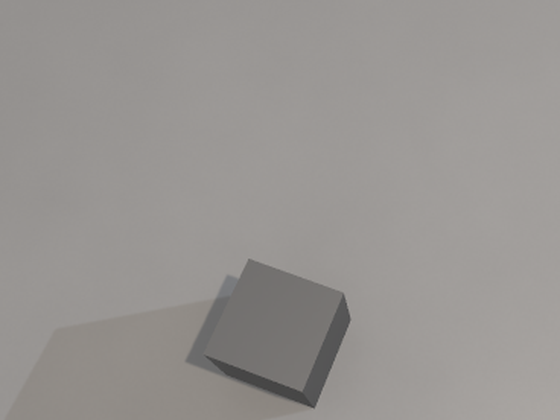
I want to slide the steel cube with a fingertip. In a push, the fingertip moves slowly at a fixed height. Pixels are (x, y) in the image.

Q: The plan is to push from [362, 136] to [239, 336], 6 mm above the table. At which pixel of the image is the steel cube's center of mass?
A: [282, 335]

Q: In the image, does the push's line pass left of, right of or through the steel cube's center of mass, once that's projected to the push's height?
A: Left of it

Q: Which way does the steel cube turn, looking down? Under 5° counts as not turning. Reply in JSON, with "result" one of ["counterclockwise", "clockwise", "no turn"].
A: {"result": "counterclockwise"}
